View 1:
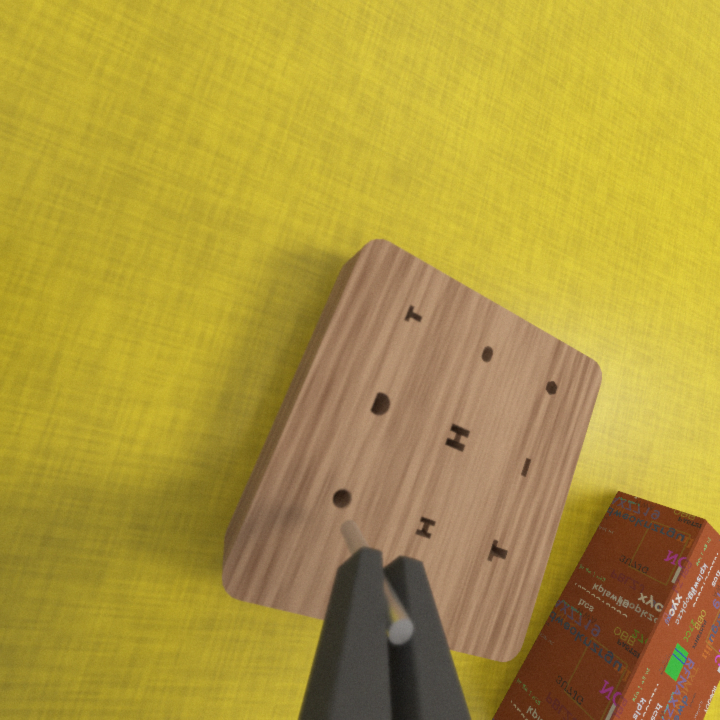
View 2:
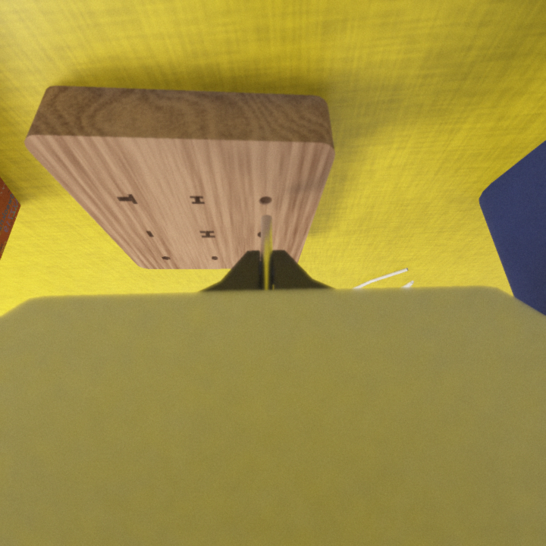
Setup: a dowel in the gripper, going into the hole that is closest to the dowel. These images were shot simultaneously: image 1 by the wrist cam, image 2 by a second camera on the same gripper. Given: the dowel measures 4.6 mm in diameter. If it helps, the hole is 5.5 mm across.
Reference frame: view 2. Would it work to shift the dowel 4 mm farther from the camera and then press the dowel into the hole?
No. Swing the dowel's back end 6° farther from the camera, pivoting on its tip. Then make that move, and guide it straight in.
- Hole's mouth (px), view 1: [341, 499]
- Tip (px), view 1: [348, 528]
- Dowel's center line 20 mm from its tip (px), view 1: [373, 577]
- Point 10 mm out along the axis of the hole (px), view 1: [351, 511]
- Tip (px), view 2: [266, 218]
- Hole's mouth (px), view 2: [266, 200]
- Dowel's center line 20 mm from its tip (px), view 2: [266, 259]
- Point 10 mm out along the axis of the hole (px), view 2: [266, 220]
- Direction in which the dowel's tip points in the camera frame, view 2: [-0.01, -0.87, 0.49]
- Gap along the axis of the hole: 12 mm
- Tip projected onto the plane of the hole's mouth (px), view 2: [266, 195]
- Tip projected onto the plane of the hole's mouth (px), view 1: [337, 512]
